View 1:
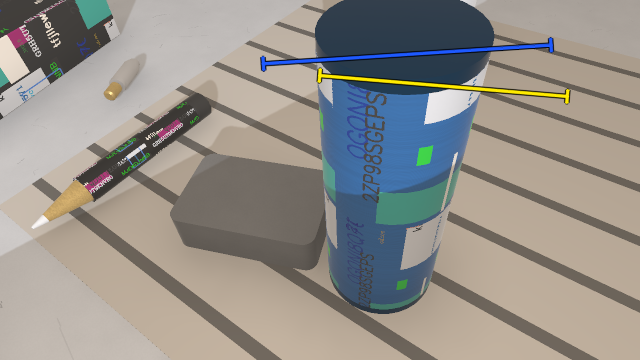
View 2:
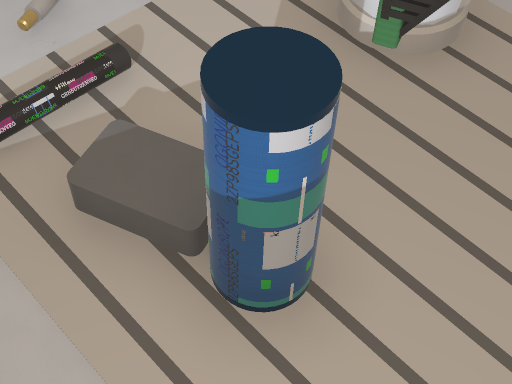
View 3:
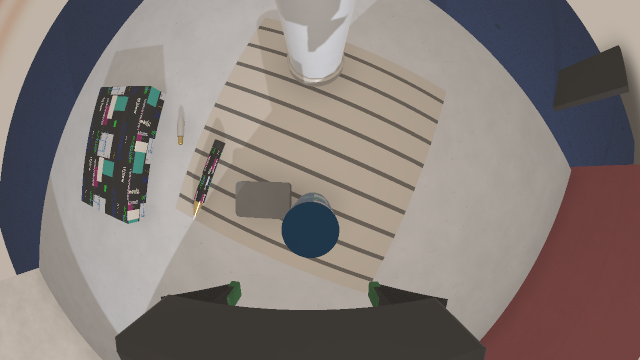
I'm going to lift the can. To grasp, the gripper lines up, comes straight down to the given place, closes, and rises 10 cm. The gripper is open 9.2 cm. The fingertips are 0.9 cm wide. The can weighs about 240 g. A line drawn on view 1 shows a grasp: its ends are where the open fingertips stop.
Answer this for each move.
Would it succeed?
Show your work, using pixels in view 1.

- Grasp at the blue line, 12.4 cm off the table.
Open fingertips: (263, 63) and (551, 45)
Way in: clear.
The fingers overlap it by 1.0 cm from their tips.
Width at the pads: 5.2 cm
Once gripped, the pads press on it head-on.
Weight: about 240 g
Center of mass: (387, 179), 0.1 cm horizontally from the middle of where it's gripped
The pads can hold that.
Answer: Yes
